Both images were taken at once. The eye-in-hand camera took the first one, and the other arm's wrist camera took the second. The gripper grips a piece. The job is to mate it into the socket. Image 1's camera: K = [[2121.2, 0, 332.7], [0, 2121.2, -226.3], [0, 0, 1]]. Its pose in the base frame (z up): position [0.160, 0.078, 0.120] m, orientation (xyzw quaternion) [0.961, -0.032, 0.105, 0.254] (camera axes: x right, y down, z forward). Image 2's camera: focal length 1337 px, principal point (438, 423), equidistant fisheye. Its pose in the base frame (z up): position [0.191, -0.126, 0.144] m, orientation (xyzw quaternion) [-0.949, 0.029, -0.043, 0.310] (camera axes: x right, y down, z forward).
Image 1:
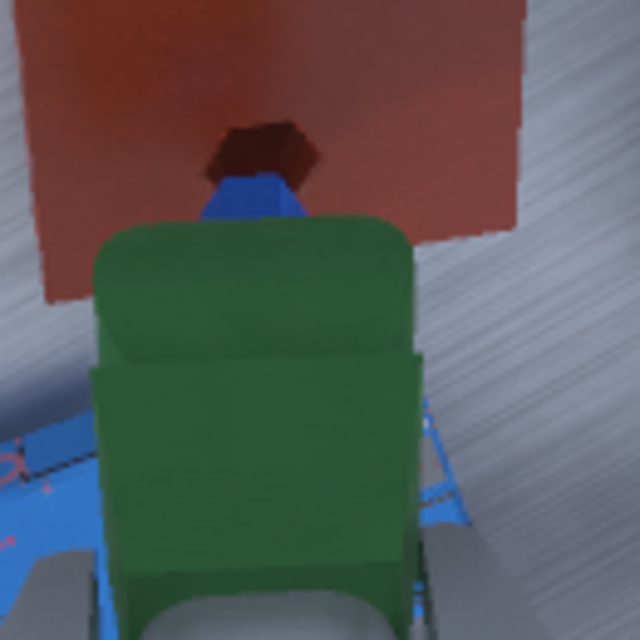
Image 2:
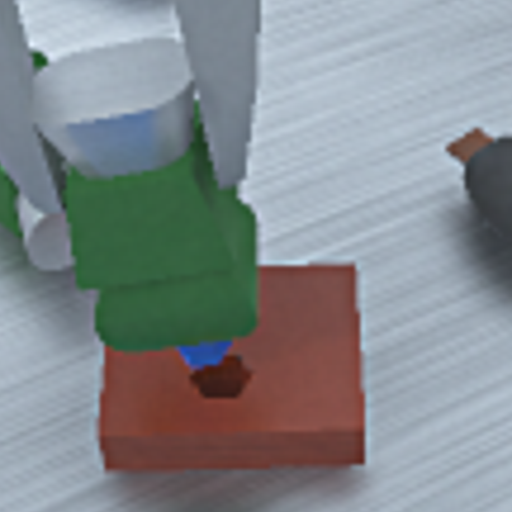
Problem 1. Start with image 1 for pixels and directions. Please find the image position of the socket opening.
(262, 168)

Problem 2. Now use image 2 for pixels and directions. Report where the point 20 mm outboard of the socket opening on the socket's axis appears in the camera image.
(210, 270)

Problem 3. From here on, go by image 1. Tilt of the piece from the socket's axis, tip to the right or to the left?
right

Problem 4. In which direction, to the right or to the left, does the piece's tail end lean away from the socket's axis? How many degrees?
left, 9°

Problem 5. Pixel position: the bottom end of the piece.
(252, 211)

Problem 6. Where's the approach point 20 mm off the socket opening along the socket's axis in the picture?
(325, 378)

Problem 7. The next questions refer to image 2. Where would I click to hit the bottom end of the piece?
(205, 347)

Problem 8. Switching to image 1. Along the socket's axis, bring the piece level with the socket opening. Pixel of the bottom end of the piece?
(239, 164)

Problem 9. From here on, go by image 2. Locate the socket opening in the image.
(220, 375)

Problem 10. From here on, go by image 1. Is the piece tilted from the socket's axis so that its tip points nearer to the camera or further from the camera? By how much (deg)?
further, 2°

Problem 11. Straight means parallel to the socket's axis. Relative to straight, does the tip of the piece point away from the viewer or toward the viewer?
away

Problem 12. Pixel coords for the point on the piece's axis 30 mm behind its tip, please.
(264, 578)

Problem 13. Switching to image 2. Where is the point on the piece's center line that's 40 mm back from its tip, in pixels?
(118, 109)

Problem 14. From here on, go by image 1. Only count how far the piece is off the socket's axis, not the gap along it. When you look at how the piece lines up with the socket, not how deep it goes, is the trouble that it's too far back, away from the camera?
No

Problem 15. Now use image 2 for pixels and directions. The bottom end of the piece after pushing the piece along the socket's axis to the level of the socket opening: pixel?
(208, 371)

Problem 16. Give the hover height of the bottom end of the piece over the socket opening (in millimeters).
4.9 mm

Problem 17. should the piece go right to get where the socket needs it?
yes

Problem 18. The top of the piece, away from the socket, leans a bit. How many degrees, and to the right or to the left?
9° to the left
